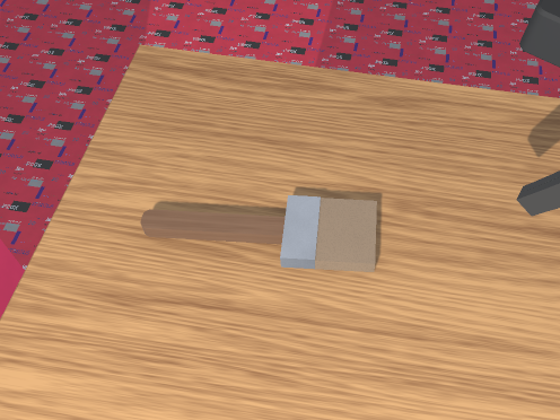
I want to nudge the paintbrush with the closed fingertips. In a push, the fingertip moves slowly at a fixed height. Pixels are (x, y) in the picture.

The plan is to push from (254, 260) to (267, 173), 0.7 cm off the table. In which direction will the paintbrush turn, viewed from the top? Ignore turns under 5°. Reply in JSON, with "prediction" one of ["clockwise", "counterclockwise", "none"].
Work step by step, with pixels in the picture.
In the picture, it goes mostly up.
The center of mass is at (288, 230).
The push's line passes left of the center of mass.
Pushing up, left of the center of mass, turns it clockwise.
Answer: {"prediction": "clockwise"}
